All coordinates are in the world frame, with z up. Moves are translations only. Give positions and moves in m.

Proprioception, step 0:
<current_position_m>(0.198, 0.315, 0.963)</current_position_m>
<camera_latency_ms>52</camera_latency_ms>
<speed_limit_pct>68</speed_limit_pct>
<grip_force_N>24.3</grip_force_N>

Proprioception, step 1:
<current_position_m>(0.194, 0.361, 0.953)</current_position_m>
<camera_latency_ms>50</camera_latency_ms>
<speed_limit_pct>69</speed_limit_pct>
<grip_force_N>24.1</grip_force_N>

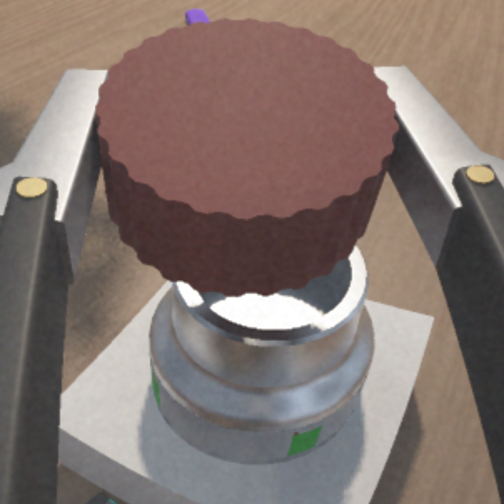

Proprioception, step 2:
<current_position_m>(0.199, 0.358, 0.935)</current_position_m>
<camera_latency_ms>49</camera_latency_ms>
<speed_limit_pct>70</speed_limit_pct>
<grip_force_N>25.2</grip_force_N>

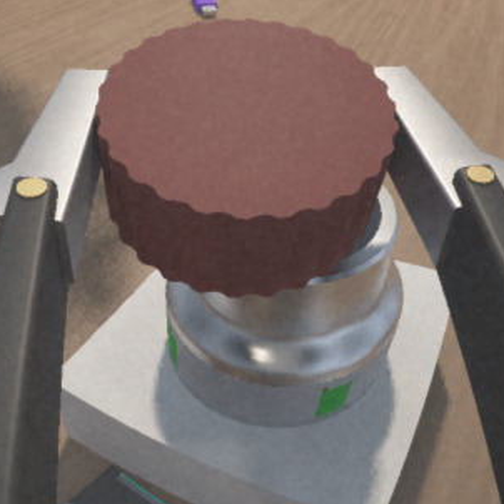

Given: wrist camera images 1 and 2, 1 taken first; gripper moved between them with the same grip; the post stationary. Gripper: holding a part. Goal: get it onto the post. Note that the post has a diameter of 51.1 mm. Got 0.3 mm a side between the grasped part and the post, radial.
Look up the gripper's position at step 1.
(0.194, 0.361, 0.953)

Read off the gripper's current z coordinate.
0.935 m

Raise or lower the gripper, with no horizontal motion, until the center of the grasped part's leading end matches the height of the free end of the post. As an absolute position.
(0.199, 0.358, 0.921)

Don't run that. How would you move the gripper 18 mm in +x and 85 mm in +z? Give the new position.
(0.217, 0.358, 1.020)

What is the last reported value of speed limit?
70%
